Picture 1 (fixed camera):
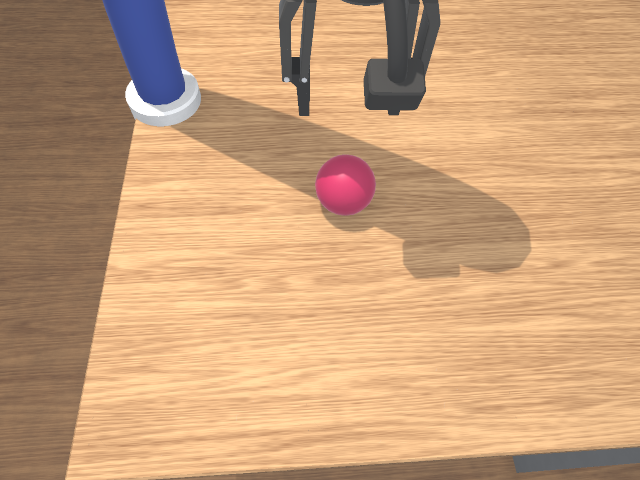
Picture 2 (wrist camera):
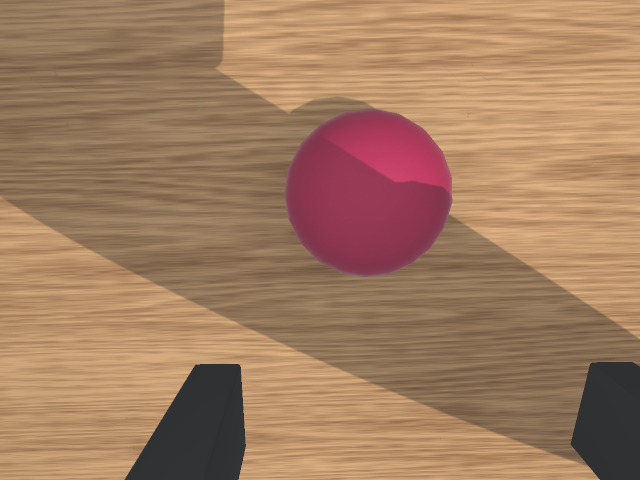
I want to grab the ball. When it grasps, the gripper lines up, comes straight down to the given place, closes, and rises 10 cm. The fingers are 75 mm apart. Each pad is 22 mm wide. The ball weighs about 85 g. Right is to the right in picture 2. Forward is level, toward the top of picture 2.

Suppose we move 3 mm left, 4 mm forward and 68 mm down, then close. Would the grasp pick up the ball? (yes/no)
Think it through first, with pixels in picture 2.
Open fingertips: (268, 276) and (456, 276)
Their height above the table: 42 mm
Way in: clear.
The fingers overlap it by 16 mm from their tips.
They meet a corner or a slope.
That's too steep for friction to hold.
Answer: no
